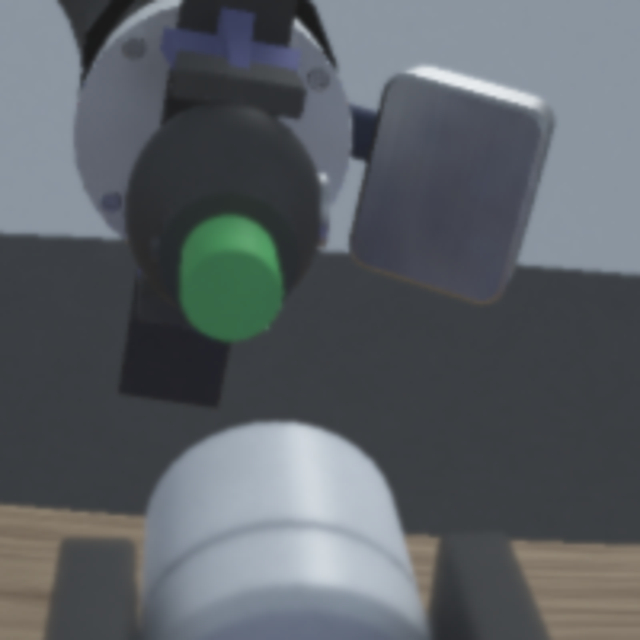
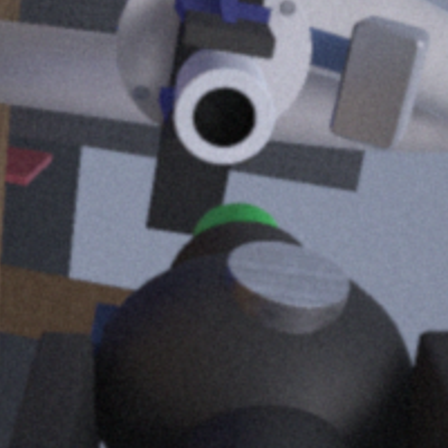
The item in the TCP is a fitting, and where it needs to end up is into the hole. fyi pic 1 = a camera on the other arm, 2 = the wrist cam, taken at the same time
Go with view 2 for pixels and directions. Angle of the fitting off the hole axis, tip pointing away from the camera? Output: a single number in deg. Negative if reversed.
0
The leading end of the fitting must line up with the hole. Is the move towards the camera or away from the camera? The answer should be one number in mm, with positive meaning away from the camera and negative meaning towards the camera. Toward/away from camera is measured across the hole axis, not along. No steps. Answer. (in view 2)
-1.6
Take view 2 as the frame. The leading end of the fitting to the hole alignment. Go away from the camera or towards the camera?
towards
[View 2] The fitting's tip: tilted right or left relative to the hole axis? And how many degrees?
0°
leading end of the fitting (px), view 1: [232, 296]
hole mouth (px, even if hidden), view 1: [270, 529]
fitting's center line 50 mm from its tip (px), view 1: [222, 191]
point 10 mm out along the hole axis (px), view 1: [263, 472]
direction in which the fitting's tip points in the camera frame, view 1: [0.00, 0.42, -0.91]
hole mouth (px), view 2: [224, 117]
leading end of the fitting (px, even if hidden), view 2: [236, 241]
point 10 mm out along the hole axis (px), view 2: [226, 132]
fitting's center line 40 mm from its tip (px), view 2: [254, 408]
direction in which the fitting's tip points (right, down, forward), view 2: [0.00, -0.41, 0.91]
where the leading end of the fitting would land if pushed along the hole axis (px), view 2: [223, 124]
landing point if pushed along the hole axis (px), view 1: [252, 528]
